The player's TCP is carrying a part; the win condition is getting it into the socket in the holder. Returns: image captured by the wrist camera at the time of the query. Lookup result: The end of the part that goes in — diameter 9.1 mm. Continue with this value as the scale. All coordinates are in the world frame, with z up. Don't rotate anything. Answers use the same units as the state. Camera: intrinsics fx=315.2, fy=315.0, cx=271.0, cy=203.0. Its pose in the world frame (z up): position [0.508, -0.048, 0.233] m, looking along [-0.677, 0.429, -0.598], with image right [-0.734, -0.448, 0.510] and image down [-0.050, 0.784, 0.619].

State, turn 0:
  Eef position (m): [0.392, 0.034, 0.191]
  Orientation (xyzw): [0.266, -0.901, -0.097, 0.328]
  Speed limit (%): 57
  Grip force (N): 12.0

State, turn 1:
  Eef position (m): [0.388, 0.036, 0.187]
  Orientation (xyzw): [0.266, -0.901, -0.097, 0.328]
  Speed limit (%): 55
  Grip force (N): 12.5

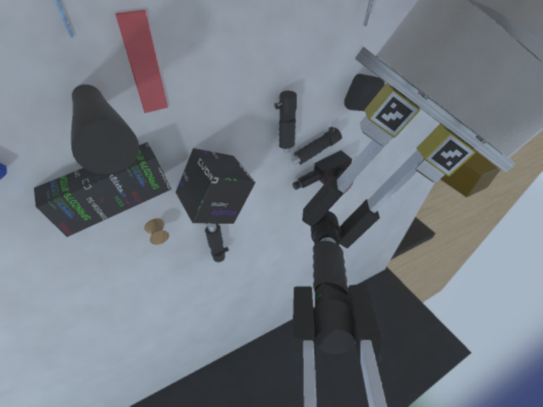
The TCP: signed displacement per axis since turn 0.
[-0.004, 0.002, -0.004]
